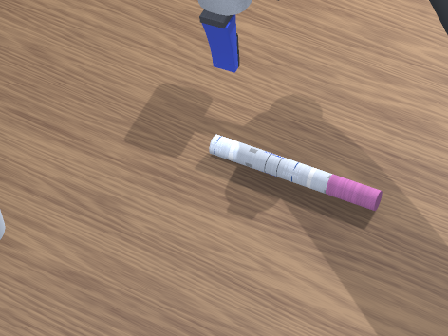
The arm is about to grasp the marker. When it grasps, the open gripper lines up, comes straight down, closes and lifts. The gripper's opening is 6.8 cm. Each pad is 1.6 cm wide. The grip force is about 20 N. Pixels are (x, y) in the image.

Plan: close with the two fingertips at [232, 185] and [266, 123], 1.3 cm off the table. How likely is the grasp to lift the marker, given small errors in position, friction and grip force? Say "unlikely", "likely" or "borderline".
borderline
